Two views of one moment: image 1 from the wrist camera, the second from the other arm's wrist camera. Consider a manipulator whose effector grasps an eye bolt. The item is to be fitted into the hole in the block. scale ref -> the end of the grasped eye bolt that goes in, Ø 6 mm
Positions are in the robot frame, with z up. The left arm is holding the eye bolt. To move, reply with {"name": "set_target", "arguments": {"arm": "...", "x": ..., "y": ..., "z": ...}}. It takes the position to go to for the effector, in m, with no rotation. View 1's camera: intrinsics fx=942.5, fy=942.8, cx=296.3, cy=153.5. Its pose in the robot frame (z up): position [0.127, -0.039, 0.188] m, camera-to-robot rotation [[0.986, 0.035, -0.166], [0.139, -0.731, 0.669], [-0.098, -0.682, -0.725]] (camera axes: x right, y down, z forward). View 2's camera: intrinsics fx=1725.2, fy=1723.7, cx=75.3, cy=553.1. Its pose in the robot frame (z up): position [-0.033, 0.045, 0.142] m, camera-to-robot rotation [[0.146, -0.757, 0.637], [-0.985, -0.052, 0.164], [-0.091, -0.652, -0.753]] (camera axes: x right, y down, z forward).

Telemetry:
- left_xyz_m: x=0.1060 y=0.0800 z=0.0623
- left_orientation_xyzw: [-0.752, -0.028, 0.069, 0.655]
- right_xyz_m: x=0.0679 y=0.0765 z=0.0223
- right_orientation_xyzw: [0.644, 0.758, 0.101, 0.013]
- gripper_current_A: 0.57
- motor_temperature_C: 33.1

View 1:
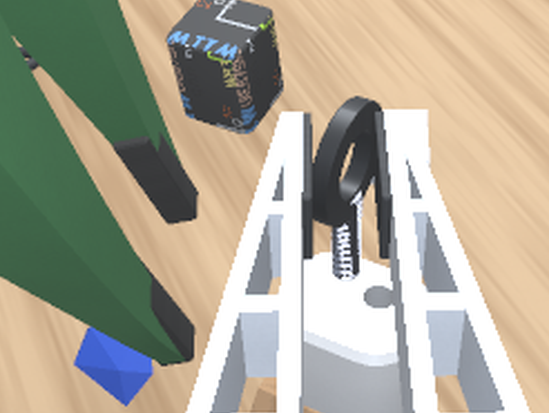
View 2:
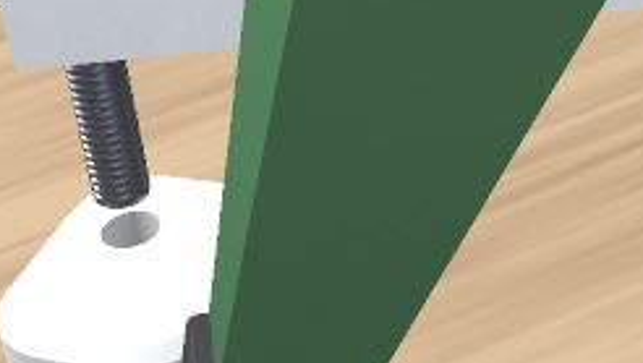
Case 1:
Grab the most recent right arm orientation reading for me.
[0.644, 0.758, 0.101, 0.013]
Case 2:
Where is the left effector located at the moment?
x=0.1060 y=0.0800 z=0.0623
